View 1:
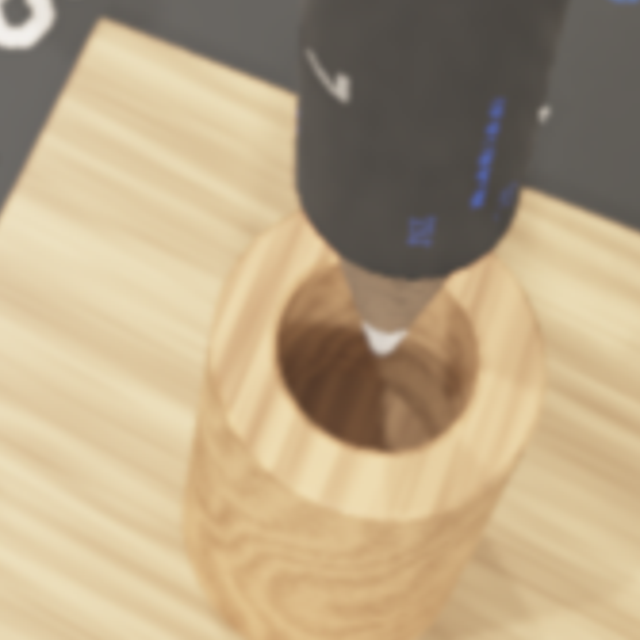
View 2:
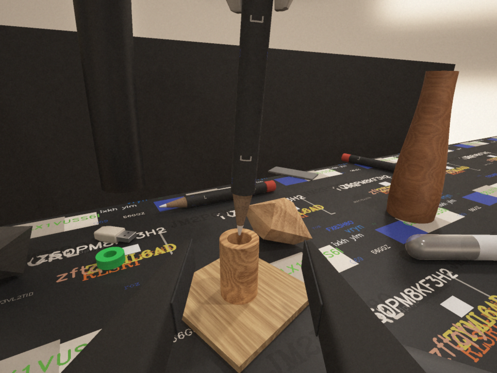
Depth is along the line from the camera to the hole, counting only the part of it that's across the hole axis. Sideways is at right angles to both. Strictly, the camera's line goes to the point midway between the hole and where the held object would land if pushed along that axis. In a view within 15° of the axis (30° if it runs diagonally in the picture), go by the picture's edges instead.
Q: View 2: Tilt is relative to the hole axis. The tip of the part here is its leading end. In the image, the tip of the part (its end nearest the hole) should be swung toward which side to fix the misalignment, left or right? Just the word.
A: right
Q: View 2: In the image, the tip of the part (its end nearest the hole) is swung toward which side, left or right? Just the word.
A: left
